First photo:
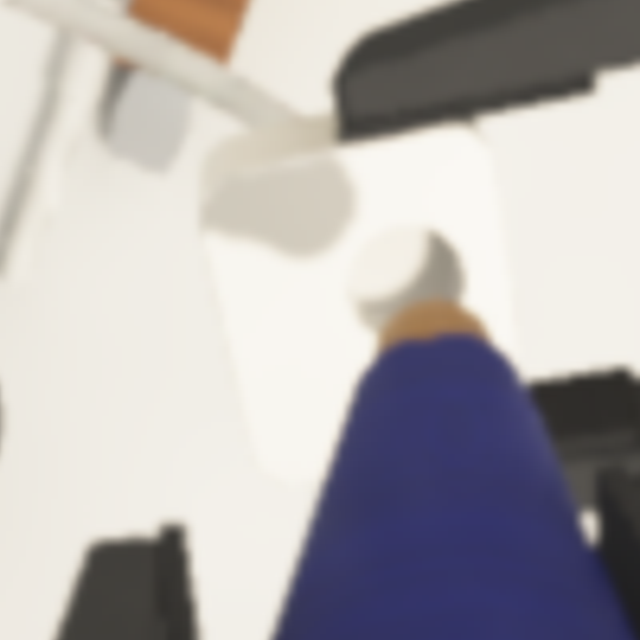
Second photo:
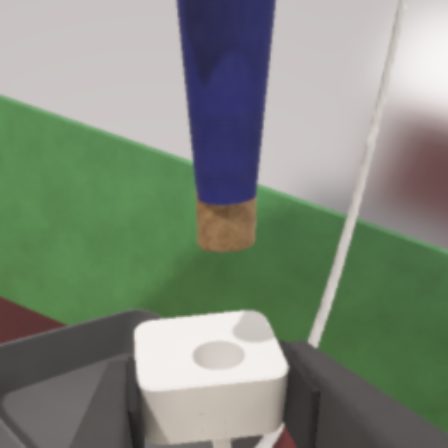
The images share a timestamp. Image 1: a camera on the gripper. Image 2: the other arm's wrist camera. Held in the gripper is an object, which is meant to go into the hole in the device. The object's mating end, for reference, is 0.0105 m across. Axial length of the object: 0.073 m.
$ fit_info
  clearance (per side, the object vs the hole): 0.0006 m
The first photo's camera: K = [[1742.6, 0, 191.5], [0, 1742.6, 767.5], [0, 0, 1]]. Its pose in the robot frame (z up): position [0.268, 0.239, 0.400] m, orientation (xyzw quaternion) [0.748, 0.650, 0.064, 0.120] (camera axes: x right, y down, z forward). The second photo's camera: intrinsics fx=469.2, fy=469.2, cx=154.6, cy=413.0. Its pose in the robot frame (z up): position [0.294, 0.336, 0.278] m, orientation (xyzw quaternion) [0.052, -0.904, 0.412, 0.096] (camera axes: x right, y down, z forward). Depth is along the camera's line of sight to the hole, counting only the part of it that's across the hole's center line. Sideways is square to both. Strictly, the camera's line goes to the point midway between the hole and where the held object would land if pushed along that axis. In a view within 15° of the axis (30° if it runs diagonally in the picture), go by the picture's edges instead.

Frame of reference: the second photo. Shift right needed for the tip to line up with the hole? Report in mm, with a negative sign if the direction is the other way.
-1

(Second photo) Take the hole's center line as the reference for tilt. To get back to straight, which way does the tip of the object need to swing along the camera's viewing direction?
Away from the camera

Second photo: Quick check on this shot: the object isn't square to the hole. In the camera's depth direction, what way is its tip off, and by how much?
Toward the camera, 5°
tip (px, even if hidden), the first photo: (433, 357)
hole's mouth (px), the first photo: (406, 284)
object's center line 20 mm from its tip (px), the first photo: (436, 453)
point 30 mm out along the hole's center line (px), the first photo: (439, 396)
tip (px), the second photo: (226, 243)
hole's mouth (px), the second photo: (218, 354)
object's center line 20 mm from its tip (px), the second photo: (225, 116)
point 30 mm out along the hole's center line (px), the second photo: (218, 214)
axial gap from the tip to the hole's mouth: 25 mm
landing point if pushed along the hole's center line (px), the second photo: (224, 355)
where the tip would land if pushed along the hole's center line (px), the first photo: (407, 269)

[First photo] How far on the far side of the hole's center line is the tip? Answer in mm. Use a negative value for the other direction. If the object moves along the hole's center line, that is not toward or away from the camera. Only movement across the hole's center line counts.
-1

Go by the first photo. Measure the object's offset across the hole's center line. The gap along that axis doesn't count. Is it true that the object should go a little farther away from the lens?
Yes
